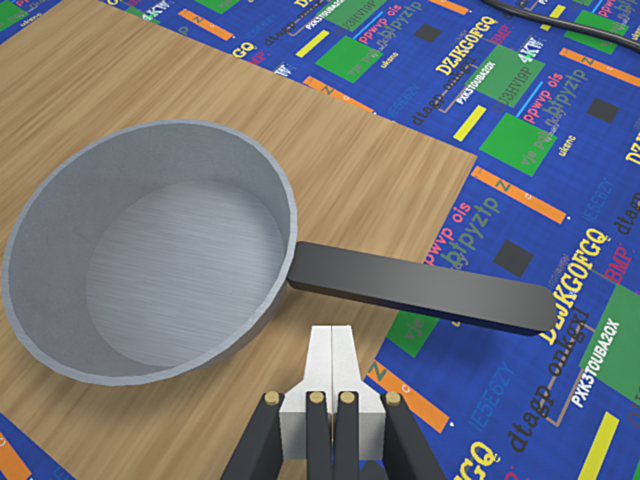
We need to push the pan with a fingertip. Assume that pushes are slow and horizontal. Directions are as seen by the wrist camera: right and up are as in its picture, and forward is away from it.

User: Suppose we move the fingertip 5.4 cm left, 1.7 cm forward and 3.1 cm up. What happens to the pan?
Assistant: It slides along with almost no turn.

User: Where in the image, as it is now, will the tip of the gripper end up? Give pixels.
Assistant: (222, 274)

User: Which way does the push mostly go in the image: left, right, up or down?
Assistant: left

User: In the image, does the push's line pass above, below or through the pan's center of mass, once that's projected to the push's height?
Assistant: Through it
